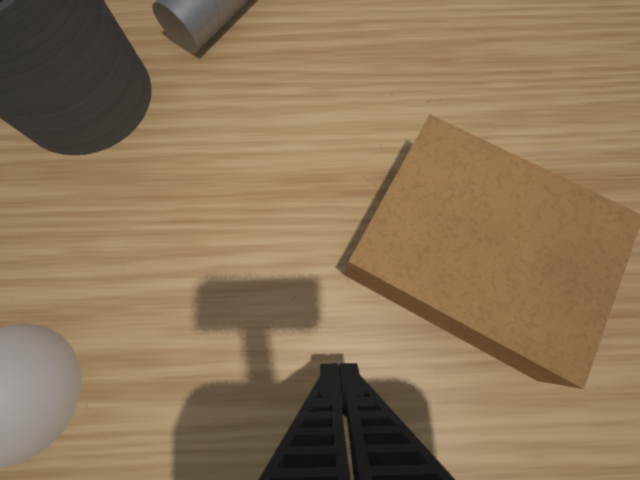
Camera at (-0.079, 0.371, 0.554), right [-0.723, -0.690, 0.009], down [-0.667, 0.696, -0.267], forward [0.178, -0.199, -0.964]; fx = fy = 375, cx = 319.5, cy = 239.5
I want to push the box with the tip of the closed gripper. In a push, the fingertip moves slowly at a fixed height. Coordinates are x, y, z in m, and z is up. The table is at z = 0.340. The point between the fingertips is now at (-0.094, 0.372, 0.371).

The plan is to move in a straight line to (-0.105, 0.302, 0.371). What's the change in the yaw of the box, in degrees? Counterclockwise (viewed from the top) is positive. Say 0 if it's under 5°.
0

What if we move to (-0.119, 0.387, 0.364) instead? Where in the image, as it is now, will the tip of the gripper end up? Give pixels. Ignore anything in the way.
(354, 432)
